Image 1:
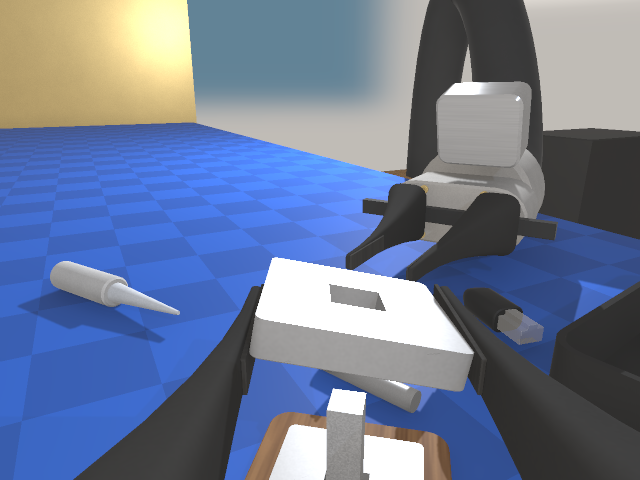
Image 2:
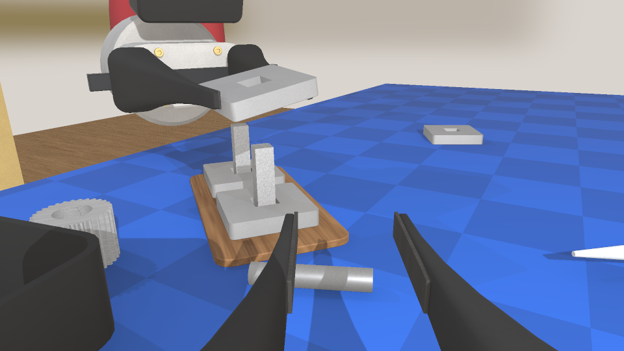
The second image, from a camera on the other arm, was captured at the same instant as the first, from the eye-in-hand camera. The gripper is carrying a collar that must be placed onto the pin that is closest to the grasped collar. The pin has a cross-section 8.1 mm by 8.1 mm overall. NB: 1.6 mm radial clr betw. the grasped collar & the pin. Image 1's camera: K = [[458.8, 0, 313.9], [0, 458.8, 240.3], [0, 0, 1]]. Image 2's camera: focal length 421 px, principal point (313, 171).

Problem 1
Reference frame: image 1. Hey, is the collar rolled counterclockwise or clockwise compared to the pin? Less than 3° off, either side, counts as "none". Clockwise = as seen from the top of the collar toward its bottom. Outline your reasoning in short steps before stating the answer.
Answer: Across its bottom, its midline runs from (259, 314) to (436, 344)
Matched to the pin, that would run from (263, 307) to (440, 353)
So it's rolled about 12° counterclockwise
=> counterclockwise
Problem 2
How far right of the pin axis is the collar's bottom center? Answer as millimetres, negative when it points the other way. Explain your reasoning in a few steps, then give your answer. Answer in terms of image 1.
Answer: Bottom at (349, 329), pin at (347, 401)
Gap along the axis ≈ 20.3 mm
Pushed straight on, it lands at (347, 408)
Its miss has a component of 0.5 px right
Scale that way ≈ 4.34 px/mm
Offset = 0.5 / 4.34 = 0.1 mm
=> 0.1
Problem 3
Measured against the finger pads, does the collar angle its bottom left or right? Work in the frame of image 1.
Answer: left
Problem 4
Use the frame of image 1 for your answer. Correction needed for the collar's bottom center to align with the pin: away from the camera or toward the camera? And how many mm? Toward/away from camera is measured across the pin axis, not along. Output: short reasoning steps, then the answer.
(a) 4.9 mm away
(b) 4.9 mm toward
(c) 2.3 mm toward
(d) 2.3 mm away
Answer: Image 1: bottom at (349, 329), pin at (347, 401)
Image 2: bottom at (257, 98), pin at (262, 145)
Let g be the gap along the axis, d the offset away from image 1's camera, and s the offset to the right in image 1
s ≈ 0.1 mm
In image 1 it looks 14.6 mm out along the axis: 0.79 g + 0.61 d = 14.6
In image 2 it looks 20.2 mm out along the axis: 0.97 g - 0.23 d - 0.09 s = 20.2
Solving: g = 20.3 mm, d = -2.3 mm
=> d
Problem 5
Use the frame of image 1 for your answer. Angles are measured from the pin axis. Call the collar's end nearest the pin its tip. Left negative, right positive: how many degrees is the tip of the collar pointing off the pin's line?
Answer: -10°
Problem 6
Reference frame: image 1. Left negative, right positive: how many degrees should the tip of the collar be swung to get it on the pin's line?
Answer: 10°
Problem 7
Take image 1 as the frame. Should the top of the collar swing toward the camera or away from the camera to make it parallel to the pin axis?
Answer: toward
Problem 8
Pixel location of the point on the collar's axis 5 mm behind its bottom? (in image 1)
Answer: (353, 308)
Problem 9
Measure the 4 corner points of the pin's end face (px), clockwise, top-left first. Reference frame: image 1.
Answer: (333, 388), (366, 392), (362, 415), (326, 410)
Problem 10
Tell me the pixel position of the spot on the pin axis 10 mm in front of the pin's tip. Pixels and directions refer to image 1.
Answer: (347, 364)
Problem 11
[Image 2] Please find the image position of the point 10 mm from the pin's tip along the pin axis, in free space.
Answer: (260, 123)
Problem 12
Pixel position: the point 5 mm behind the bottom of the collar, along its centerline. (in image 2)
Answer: (255, 87)
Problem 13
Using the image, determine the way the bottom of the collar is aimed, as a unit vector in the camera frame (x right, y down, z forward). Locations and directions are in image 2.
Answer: [0.12, 0.88, 0.47]
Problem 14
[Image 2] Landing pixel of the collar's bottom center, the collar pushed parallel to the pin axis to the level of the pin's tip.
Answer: (259, 144)
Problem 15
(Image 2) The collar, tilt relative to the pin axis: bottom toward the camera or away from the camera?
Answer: away
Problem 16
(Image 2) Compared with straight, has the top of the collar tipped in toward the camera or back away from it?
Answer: It has tipped 9 degrees in toward the camera.
